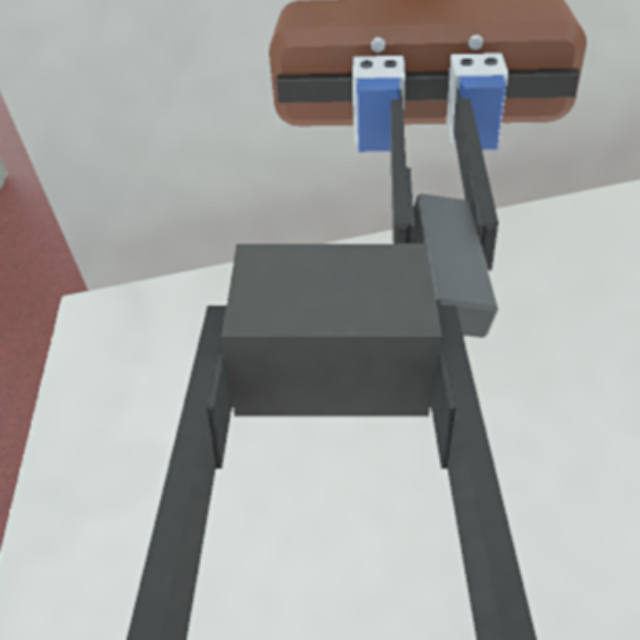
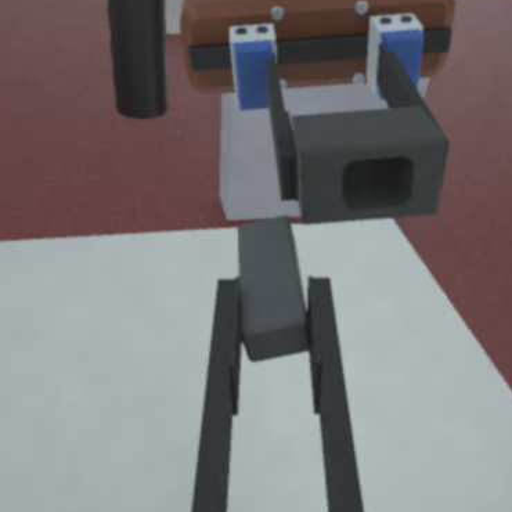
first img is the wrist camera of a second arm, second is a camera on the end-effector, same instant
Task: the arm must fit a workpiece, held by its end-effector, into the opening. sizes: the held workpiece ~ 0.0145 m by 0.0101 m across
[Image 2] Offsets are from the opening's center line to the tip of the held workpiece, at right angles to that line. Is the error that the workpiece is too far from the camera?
Yes
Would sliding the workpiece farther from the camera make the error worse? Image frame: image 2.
Yes
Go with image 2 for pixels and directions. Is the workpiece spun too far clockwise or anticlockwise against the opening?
anticlockwise
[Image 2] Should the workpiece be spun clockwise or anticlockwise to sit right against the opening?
clockwise
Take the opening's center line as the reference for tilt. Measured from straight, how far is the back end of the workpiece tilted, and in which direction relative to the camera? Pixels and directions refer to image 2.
2°, away from the camera
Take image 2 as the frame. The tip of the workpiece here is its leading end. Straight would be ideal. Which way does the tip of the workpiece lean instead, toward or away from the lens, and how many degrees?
Toward the lens, 2°
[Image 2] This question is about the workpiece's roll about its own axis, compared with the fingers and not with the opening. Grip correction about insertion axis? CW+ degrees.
+12°
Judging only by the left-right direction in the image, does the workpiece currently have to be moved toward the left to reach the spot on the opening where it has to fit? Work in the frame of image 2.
No
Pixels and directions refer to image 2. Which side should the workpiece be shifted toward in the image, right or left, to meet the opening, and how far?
Right, 32 mm
